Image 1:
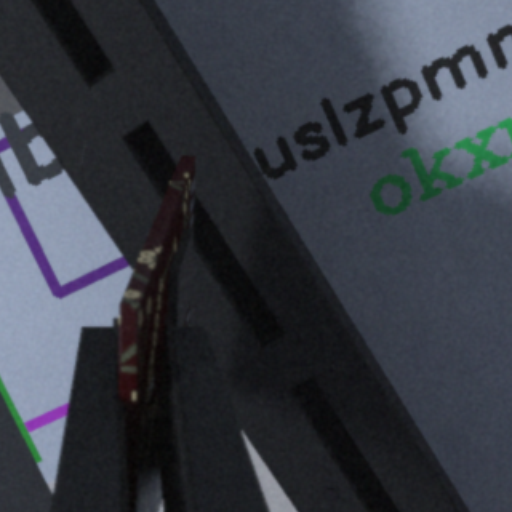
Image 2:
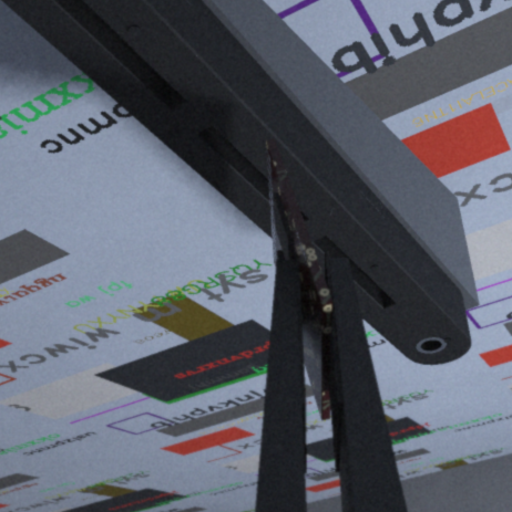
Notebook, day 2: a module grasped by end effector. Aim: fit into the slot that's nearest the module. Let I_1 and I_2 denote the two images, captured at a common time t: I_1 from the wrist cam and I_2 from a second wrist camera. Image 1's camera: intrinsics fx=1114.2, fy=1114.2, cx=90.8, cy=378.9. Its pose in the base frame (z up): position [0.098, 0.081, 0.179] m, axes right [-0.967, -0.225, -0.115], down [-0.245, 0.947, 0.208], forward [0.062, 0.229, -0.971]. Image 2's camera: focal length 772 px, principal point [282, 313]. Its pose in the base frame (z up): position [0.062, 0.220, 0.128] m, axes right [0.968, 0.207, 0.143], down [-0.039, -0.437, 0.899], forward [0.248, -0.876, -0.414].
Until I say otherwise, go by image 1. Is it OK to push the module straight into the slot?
Not yet. Tilt the module's back end 13 degrees to the right and 3 degrees toward the viewer, pivoting on its leading end. Roll it 34 degrees anticlockwise, as seen from its back end. Move the module 4.1 mm to the right and 1.4 mm toward the viewer. Then guide it straight in.
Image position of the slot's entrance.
[207, 239]
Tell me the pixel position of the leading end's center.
[184, 282]
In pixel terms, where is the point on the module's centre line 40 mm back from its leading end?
[129, 462]
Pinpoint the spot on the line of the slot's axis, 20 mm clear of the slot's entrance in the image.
[224, 286]
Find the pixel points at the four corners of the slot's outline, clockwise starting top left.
[123, 137], [148, 120], [285, 334], [261, 349]
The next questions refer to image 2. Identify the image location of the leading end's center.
[273, 204]
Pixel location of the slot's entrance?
[256, 179]
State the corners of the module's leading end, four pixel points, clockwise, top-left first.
[265, 139], [274, 138], [281, 260], [273, 261]
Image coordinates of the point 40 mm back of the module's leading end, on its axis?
[325, 363]
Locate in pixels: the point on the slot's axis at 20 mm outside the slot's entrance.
[257, 256]
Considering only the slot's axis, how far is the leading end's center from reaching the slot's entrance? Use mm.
9.4 mm
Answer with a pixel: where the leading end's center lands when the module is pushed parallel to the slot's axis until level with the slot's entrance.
[273, 169]
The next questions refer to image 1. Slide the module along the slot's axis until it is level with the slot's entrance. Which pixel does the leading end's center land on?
[179, 260]
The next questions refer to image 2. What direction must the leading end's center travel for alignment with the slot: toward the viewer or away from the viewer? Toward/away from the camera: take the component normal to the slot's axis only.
away
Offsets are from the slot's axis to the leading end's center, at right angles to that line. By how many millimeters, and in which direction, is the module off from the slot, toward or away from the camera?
2.8 mm toward the camera
